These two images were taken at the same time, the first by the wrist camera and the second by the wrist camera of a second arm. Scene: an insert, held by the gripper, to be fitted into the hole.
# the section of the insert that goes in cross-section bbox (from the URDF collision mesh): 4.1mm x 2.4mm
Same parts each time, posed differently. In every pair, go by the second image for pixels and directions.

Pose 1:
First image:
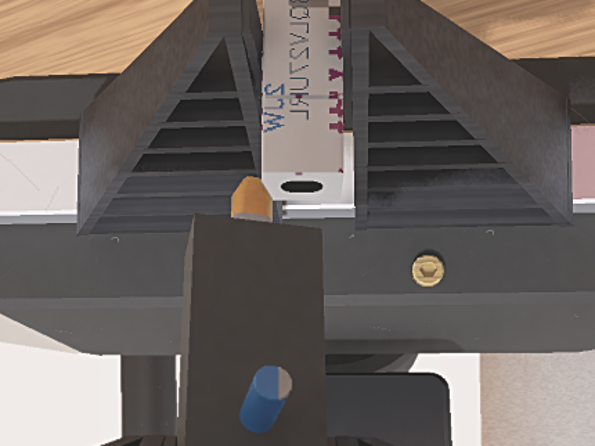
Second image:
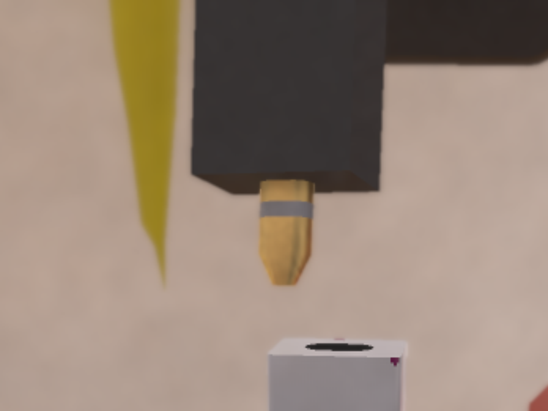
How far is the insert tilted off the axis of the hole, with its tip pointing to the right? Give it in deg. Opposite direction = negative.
-2
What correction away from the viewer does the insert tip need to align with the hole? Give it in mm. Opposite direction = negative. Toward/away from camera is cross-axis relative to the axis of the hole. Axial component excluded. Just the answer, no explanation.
-8.9
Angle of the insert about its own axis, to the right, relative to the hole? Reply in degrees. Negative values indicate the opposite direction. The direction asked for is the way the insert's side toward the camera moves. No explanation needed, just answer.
-12
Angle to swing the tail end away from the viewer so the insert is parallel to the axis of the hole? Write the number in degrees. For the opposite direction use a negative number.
-13
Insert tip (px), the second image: (284, 285)
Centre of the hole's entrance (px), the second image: (339, 347)
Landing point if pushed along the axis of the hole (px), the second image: (284, 327)
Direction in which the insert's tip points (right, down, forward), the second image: [-0.04, 1.00, 0.06]

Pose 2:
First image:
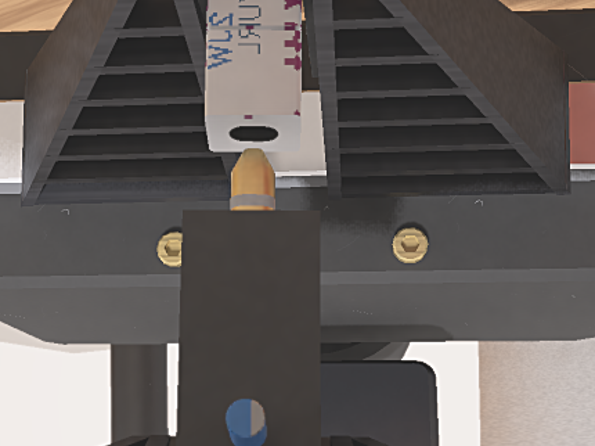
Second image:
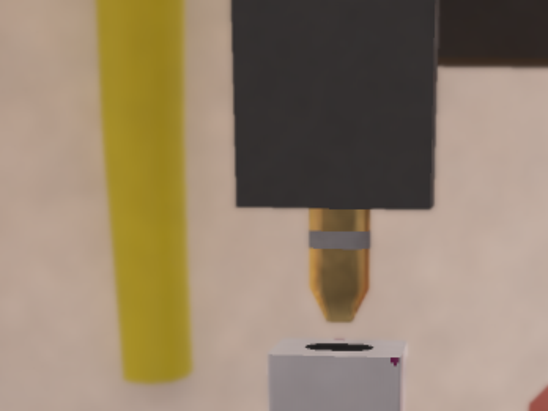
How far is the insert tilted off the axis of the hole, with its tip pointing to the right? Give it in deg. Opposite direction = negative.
0
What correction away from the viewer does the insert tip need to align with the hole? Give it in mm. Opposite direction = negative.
0.0
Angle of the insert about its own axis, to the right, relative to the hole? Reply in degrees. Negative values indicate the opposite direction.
0
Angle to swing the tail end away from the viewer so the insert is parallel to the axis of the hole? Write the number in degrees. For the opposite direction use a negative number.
0
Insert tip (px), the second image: (339, 321)
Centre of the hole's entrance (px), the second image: (339, 347)
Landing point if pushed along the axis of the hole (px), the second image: (339, 347)
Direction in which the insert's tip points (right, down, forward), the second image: [-0.01, 0.96, 0.28]

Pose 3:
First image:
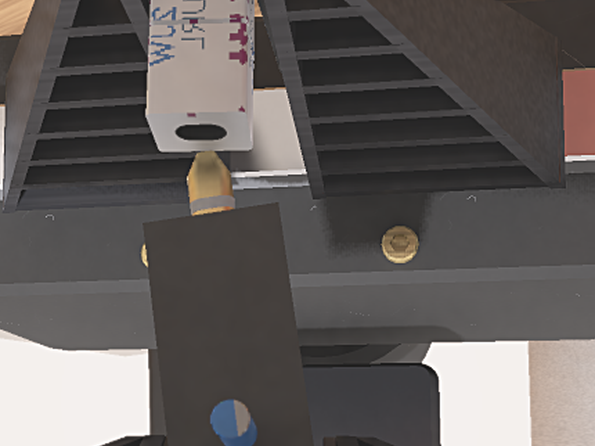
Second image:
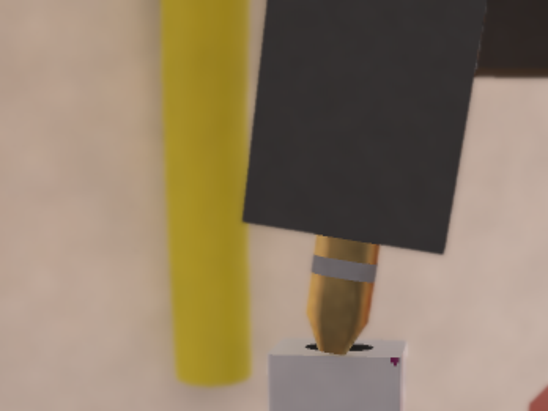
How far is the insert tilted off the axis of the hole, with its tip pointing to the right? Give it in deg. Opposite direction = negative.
-8
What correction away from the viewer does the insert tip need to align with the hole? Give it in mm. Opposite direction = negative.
+3.5
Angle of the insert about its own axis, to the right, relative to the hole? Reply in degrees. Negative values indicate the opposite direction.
0
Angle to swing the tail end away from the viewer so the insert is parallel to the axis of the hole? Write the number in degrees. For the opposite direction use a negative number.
+1
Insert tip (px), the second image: (332, 351)
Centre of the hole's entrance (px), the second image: (339, 347)
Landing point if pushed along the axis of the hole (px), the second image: (332, 356)
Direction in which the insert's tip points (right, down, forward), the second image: [-0.15, 0.94, 0.29]

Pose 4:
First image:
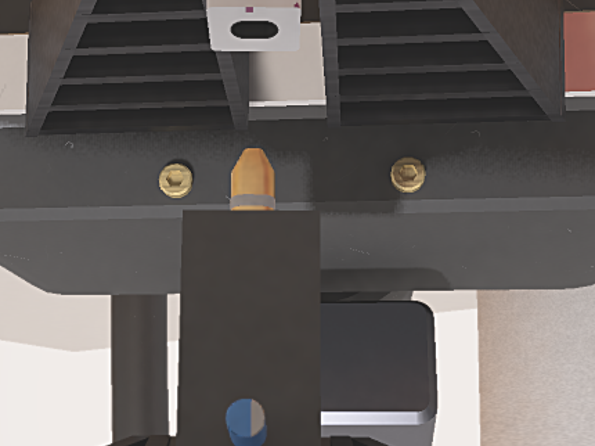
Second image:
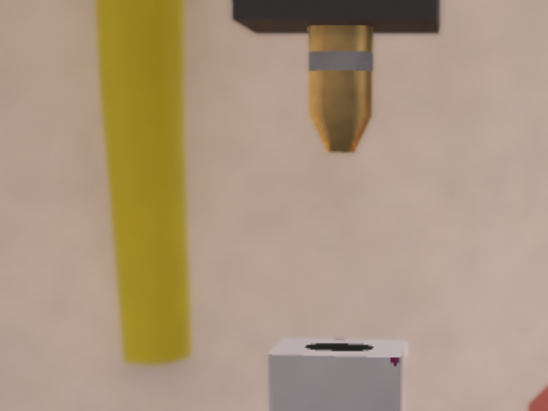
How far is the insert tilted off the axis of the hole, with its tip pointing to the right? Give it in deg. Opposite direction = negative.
0
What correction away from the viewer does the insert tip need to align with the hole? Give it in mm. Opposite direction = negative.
0.0
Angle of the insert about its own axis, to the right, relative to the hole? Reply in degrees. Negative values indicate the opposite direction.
0
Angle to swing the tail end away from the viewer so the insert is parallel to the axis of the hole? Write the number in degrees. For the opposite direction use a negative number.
0
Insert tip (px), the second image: (340, 152)
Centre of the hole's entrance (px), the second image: (339, 347)
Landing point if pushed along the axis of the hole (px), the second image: (340, 347)
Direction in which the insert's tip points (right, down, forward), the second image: [-0.01, 0.96, 0.28]
